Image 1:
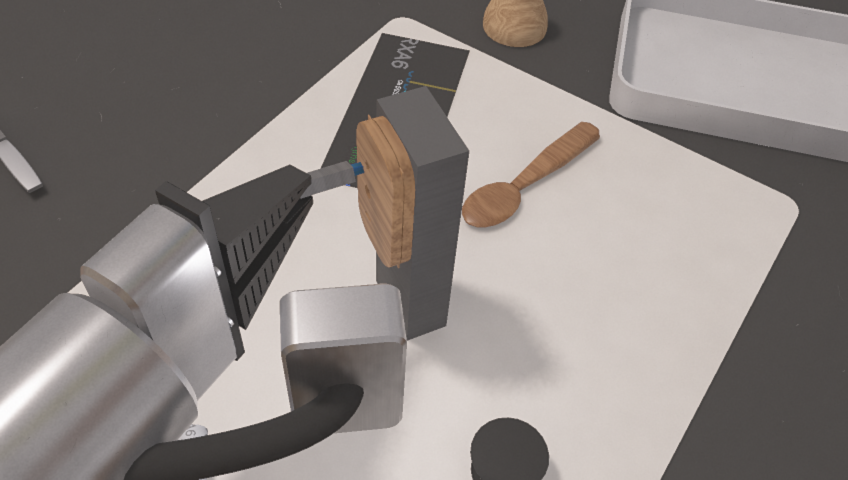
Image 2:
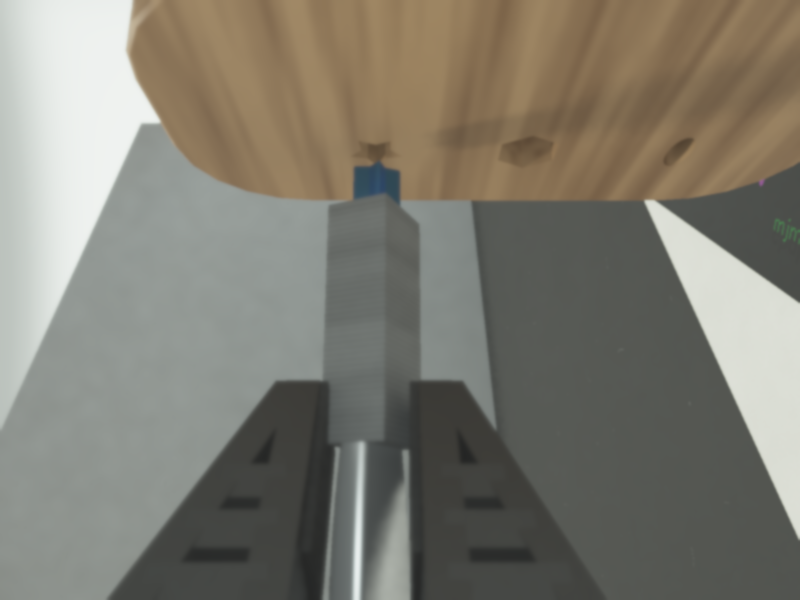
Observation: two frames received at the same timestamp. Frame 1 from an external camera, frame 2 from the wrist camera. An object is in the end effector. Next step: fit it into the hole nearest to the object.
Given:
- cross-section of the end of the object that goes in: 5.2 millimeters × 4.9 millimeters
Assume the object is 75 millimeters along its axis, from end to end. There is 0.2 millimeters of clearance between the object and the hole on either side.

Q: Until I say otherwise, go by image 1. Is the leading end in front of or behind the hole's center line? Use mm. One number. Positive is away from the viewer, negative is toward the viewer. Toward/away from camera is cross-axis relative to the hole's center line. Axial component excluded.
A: 0
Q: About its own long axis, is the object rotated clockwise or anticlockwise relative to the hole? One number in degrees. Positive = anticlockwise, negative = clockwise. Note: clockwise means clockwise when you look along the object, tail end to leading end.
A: 25
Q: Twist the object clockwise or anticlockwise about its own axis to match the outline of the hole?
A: clockwise
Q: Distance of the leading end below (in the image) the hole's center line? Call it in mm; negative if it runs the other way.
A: 0
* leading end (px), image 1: (362, 167)
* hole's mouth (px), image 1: (367, 166)
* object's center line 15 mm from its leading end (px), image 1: (329, 177)
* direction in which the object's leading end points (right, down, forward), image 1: [0.91, -0.30, 0.29]
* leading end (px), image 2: (375, 171)
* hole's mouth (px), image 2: (376, 152)
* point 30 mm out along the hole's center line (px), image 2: (373, 422)
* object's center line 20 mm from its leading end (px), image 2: (373, 348)
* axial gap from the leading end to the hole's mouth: 2 mm
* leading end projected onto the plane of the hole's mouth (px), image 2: (376, 152)
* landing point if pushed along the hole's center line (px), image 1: (367, 166)
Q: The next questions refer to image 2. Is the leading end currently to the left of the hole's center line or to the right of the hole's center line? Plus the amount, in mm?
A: 0 mm
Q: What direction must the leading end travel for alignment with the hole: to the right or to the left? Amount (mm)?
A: 0 mm
